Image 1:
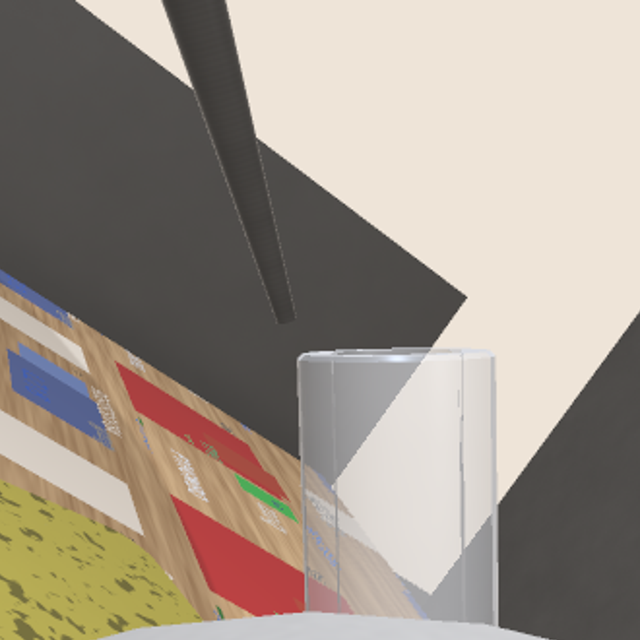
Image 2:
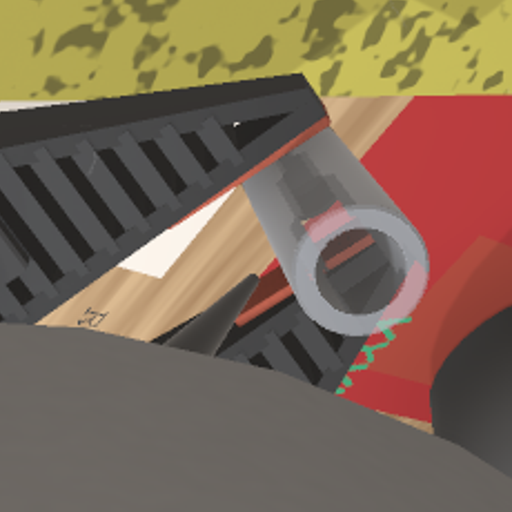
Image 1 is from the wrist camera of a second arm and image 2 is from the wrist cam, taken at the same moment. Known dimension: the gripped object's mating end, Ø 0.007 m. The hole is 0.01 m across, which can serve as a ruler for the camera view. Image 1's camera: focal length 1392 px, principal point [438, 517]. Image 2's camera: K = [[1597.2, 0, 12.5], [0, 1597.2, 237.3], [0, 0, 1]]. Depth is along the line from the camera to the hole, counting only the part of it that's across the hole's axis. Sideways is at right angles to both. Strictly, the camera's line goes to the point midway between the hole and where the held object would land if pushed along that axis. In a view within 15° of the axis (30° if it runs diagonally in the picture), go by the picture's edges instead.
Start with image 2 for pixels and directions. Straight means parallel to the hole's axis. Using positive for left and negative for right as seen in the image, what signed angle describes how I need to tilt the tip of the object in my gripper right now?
18°

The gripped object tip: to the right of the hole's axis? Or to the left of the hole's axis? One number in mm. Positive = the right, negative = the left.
-10.7

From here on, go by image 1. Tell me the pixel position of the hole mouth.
[396, 352]

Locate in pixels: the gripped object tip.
[286, 320]

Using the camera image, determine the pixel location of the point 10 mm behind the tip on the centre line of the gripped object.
[245, 178]

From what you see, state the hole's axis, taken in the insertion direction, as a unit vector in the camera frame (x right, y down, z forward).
[0.02, 0.99, 0.16]

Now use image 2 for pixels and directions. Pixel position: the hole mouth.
[360, 271]

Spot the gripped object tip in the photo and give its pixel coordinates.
[253, 279]

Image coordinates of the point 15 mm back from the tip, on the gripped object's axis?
[216, 321]

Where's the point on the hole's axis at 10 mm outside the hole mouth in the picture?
[378, 299]

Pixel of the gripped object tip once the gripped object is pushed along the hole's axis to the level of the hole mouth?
[250, 272]

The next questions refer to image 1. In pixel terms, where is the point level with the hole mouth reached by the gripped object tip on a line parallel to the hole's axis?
[288, 359]

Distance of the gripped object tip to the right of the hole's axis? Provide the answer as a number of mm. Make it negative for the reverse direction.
-7.9

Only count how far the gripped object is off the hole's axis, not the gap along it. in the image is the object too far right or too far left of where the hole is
too far left
